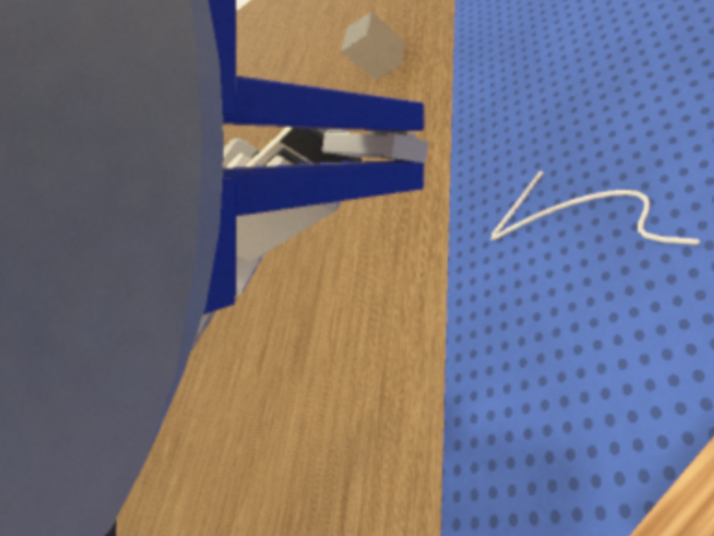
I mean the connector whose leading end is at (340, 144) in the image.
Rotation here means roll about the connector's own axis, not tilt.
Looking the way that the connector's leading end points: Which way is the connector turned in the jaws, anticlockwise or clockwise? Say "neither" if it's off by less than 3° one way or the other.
Clockwise
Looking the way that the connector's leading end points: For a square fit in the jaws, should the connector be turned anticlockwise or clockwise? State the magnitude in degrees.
7° anticlockwise
